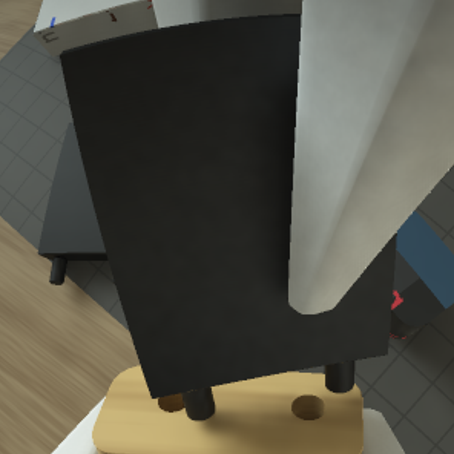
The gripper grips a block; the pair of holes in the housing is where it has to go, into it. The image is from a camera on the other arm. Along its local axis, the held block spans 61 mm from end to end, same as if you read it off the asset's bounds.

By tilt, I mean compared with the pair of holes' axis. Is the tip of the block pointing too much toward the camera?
Yes
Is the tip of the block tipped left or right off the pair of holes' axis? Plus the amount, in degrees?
Right, 4 deg
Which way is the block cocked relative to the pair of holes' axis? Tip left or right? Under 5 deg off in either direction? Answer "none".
none
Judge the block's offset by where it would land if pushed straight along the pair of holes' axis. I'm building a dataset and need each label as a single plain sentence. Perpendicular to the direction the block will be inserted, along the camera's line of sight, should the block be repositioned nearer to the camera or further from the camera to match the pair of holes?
It should be repositioned further from the camera.
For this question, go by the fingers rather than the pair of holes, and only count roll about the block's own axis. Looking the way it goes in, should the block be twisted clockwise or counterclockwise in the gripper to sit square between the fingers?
It should be twisted counterclockwise in the gripper.
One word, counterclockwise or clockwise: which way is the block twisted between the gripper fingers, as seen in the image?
clockwise
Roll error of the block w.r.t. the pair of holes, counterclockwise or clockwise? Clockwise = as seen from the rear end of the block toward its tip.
Counterclockwise
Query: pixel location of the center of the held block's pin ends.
(271, 399)
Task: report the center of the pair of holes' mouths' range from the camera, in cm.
8.9 cm
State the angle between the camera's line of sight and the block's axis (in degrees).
48 deg
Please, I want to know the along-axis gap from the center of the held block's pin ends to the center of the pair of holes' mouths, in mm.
2 mm
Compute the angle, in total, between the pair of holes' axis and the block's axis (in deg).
6 deg
